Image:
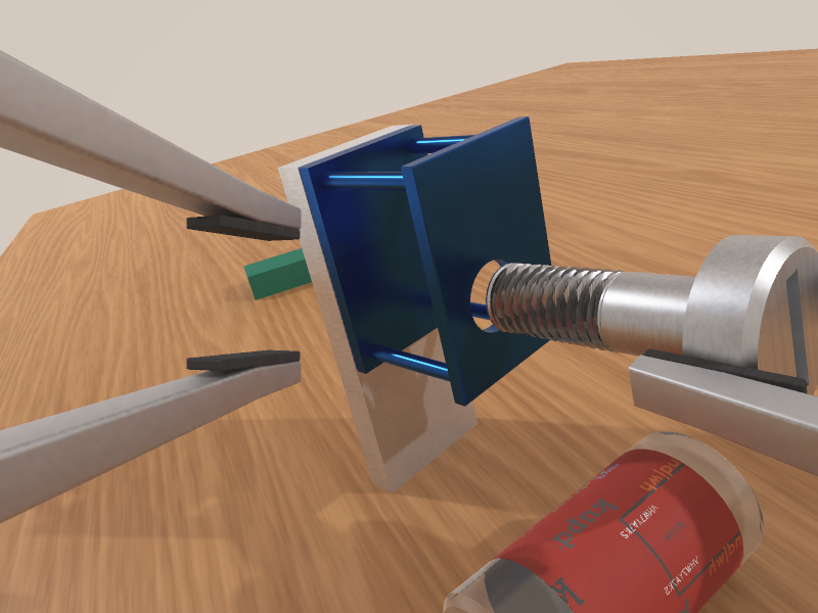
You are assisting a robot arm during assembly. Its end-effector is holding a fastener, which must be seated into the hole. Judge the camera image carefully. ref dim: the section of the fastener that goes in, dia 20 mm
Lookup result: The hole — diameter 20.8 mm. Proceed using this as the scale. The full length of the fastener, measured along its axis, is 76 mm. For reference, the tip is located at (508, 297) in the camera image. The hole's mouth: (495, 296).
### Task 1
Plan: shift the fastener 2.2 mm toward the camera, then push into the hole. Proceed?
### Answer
No. Tilt the fastener's rear end 4 deg away from the camera, pivoting on its tip. Then make that move, and slide it straight in.

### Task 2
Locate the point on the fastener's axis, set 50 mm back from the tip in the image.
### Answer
(675, 318)

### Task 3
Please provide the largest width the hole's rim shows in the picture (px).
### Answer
73 px

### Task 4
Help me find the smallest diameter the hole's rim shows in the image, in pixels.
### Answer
46 px

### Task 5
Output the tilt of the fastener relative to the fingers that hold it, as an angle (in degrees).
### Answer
5 deg

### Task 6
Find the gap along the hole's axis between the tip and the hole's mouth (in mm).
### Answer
3.0 mm

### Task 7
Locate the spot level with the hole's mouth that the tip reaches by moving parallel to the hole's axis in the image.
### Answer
(500, 295)
